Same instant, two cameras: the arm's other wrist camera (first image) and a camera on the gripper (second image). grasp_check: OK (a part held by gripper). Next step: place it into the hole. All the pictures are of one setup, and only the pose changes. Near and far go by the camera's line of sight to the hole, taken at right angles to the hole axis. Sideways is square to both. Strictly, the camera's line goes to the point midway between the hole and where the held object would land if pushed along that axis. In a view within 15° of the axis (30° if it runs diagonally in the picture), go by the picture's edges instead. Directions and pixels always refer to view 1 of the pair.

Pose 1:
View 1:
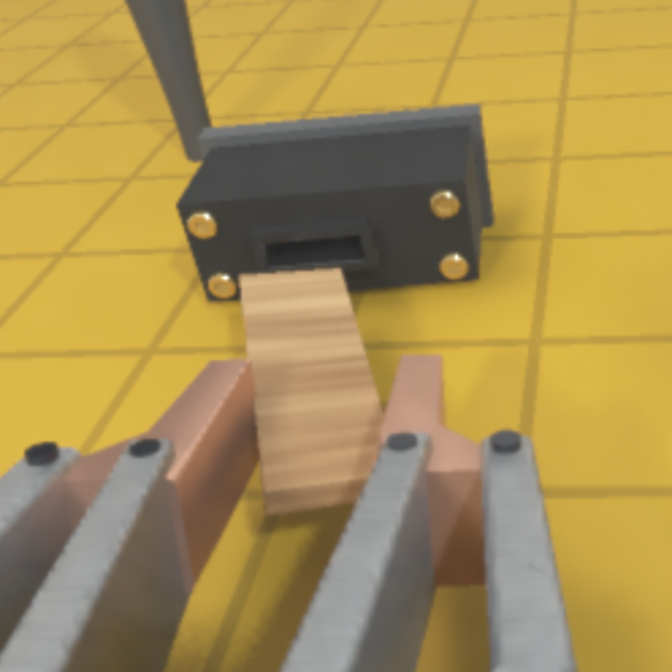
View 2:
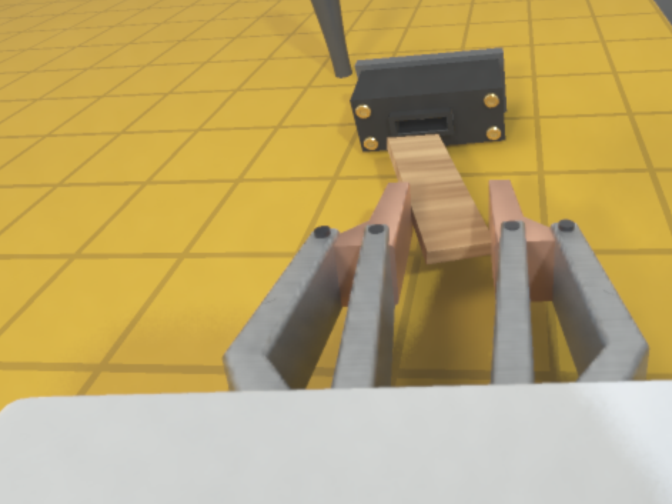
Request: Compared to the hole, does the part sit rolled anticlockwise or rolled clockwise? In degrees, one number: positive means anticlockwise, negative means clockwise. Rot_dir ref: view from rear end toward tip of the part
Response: -11
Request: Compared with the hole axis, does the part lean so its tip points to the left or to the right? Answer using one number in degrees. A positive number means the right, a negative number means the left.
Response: -15
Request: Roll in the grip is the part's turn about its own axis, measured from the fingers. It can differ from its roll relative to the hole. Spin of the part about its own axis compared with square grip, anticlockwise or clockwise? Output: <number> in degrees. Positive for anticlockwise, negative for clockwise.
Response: -7
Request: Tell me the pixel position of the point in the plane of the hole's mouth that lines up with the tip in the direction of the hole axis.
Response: (302, 250)

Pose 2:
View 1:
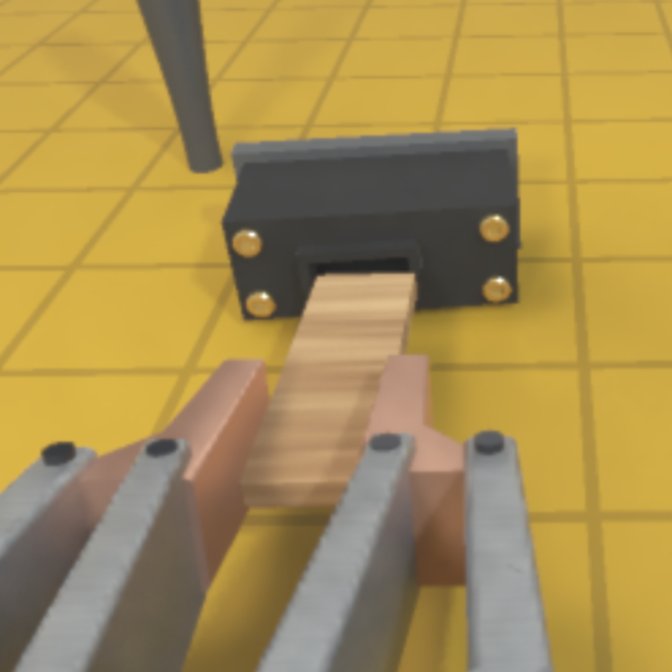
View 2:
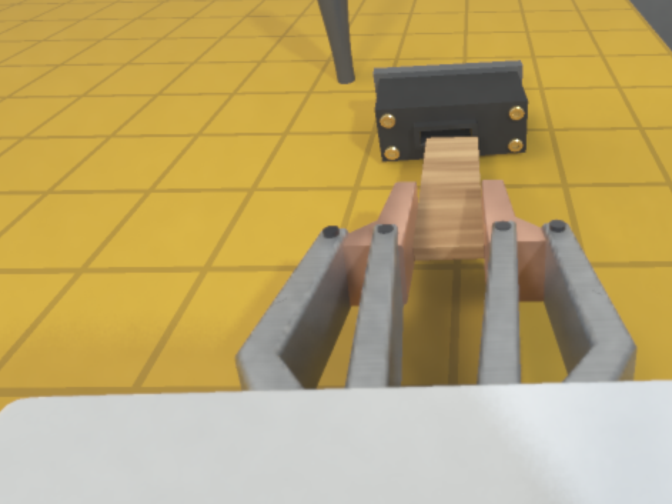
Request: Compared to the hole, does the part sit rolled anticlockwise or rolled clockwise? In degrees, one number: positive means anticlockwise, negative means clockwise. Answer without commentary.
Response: 0
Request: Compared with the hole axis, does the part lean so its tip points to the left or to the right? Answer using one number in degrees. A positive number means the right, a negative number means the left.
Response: +5
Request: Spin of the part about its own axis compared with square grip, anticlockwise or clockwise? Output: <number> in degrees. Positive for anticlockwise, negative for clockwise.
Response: 0
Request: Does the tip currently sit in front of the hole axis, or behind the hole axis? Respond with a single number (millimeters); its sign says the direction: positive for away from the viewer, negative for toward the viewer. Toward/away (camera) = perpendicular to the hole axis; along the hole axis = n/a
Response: -3
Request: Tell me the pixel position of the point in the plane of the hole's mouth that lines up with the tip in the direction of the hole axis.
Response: (369, 264)

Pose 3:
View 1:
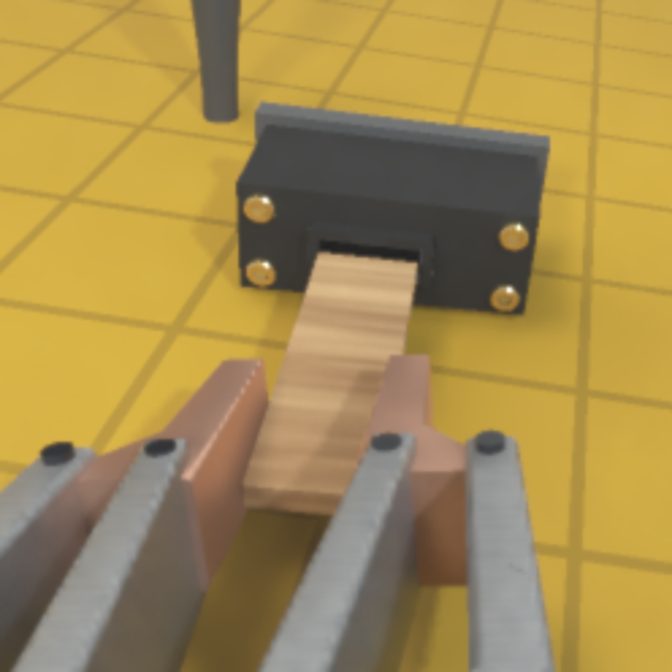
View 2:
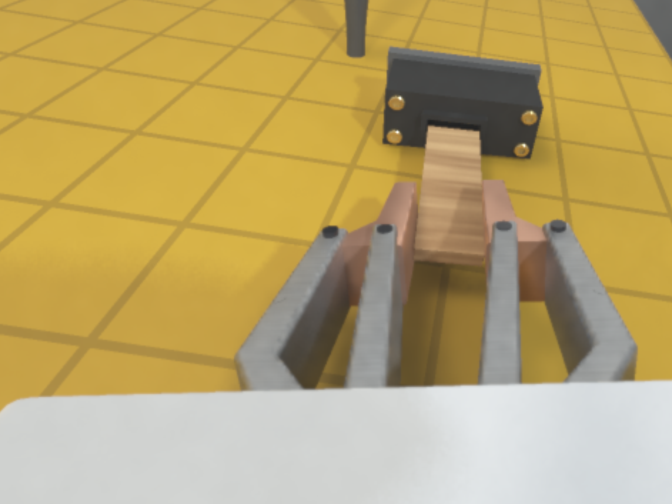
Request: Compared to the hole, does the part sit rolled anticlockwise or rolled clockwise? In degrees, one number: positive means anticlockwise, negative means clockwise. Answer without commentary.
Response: 0
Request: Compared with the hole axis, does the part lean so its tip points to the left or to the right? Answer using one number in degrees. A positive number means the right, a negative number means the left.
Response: 0
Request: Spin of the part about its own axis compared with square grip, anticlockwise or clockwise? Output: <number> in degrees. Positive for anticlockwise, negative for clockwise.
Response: -9
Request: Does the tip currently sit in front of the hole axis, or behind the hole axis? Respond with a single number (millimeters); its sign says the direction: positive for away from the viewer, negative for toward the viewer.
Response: 0
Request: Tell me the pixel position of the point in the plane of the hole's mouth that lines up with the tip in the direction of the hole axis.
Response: (369, 259)

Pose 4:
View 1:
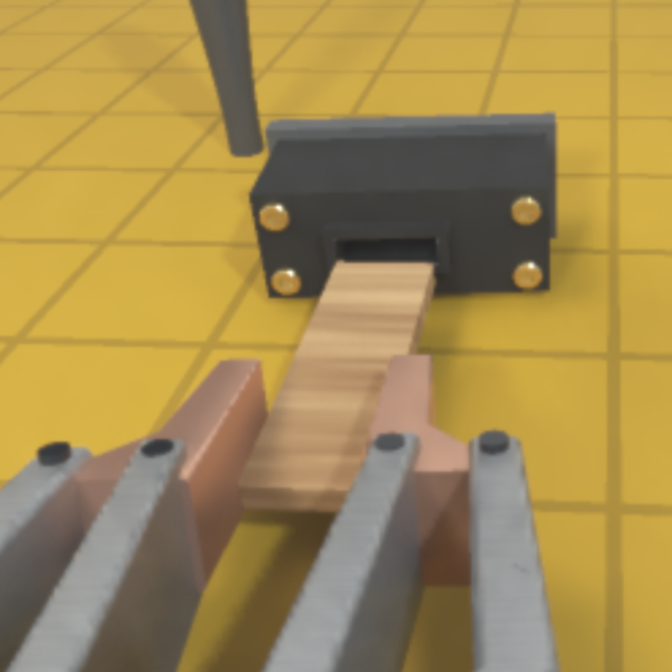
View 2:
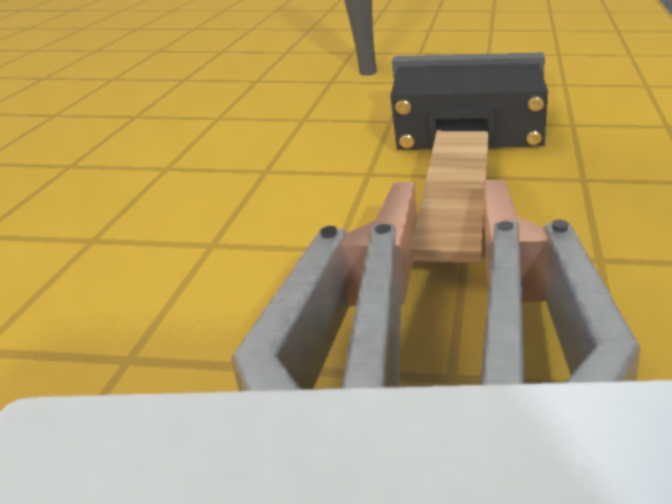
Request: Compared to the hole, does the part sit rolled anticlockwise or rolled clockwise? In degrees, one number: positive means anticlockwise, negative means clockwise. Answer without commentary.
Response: 0
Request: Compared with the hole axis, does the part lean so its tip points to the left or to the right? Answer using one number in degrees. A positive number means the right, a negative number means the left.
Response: +4
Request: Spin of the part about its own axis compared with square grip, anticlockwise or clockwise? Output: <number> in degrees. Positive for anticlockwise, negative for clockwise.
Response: 0
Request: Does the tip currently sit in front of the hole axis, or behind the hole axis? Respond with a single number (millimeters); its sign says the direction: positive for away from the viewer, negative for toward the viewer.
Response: +2
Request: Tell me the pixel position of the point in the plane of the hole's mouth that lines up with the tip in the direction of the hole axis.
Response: (388, 259)

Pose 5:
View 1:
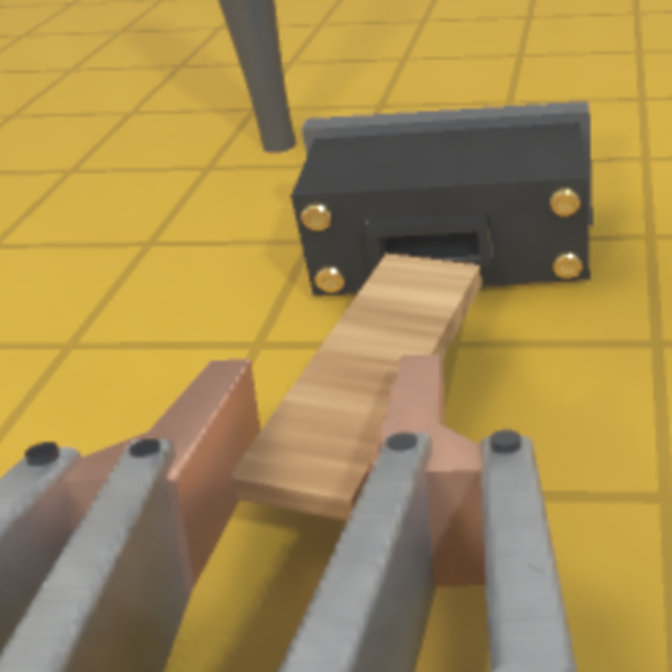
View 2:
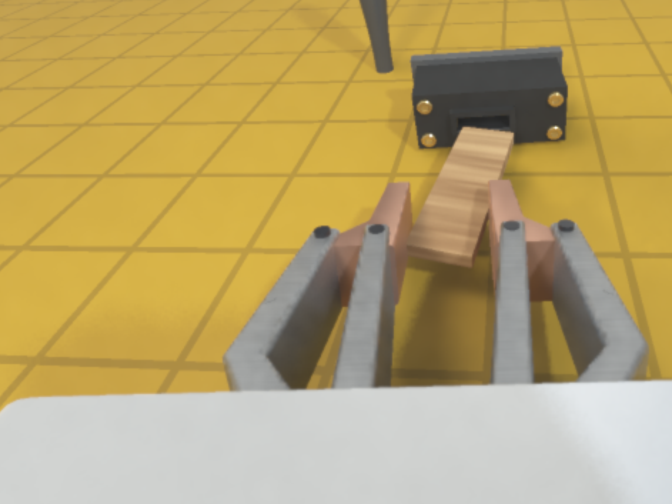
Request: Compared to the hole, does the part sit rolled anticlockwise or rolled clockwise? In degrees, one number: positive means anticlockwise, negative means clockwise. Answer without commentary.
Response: -2
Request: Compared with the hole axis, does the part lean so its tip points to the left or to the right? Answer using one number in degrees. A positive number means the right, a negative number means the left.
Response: +15
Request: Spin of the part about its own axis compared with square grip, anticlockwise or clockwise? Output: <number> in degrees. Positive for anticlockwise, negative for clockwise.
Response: 0
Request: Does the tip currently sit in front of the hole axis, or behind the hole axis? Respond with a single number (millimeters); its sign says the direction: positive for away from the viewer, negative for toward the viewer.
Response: -1
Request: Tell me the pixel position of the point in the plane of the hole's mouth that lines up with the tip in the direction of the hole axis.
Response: (436, 246)
